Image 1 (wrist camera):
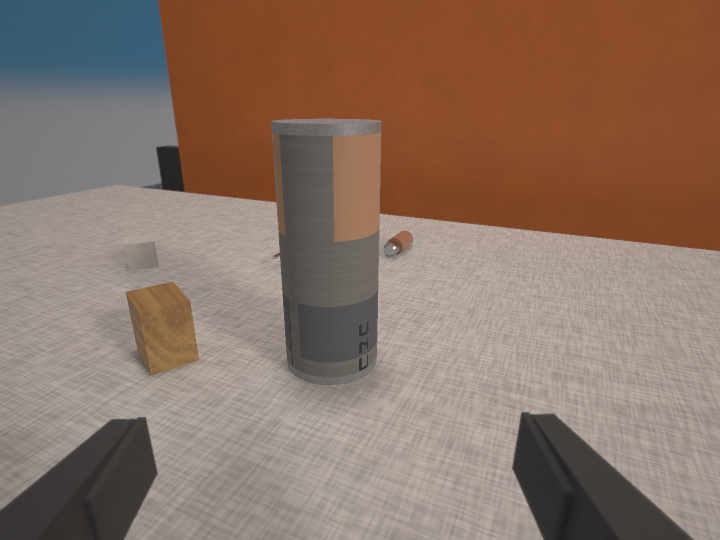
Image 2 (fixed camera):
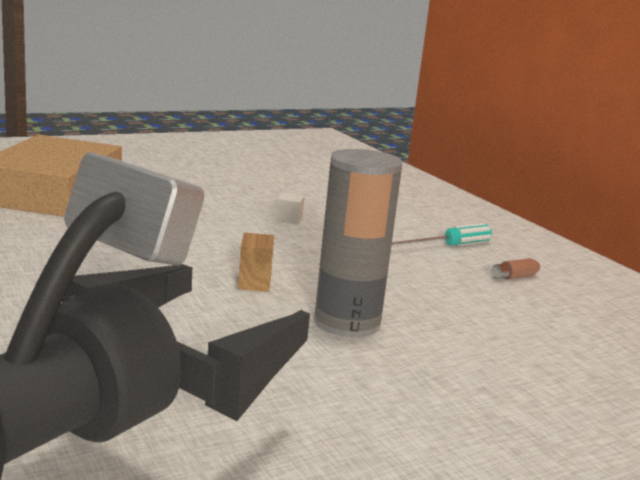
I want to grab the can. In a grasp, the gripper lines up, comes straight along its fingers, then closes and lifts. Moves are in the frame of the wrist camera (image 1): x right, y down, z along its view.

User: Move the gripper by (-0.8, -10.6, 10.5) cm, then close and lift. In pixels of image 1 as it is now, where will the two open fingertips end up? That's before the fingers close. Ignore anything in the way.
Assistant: (238, 135) and (421, 135)

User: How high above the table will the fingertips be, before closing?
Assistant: 12.8 cm

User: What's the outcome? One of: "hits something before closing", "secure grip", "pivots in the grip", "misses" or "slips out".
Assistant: secure grip

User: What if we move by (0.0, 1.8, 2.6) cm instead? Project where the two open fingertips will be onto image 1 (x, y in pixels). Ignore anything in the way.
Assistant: (194, 470) and (485, 466)

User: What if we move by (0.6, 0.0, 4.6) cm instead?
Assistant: (233, 391) and (486, 388)

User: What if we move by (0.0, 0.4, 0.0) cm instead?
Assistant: (152, 463) and (515, 458)

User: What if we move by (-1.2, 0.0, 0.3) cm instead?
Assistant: (110, 440) and (465, 436)

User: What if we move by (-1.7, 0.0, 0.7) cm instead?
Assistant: (100, 433) and (440, 429)
